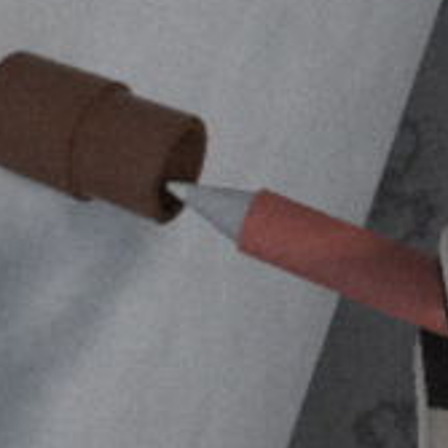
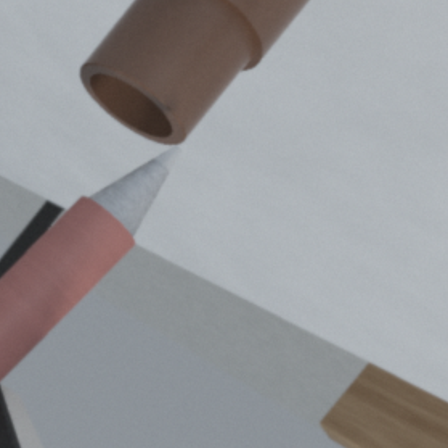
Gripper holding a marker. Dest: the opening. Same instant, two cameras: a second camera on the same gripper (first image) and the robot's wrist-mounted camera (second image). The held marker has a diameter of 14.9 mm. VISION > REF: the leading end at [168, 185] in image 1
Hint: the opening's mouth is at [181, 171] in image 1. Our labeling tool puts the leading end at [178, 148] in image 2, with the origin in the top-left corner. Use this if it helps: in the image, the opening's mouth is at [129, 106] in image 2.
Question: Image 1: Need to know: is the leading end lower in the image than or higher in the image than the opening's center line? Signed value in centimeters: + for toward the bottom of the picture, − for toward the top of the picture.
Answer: 0.41
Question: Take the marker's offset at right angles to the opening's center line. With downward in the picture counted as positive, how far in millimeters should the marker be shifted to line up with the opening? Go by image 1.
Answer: -4.1 mm
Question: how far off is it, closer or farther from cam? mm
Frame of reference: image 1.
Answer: closer, 20.5 mm
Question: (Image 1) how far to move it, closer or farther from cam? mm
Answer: farther, 20.5 mm
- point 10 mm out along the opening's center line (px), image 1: [216, 184]
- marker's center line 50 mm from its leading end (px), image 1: [377, 271]
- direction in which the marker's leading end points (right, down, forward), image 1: [-0.93, -0.37, 0.07]
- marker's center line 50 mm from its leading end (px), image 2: [7, 323]
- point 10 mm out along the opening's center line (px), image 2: [102, 140]
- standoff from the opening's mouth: 0.67 cm
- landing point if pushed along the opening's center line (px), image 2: [199, 122]
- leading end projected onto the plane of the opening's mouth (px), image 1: [143, 175]
